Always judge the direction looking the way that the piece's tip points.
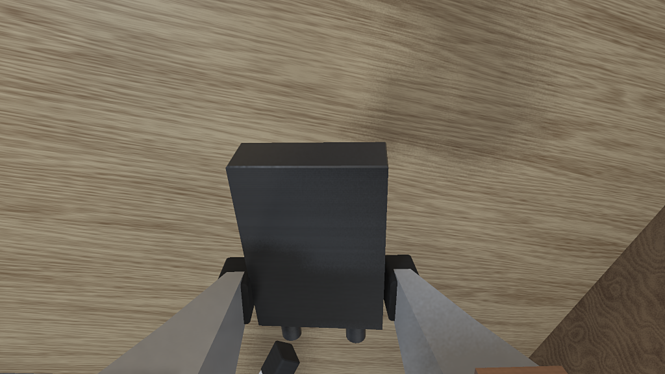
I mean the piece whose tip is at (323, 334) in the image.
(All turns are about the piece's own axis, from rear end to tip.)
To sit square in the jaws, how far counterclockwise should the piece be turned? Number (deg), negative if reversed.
6
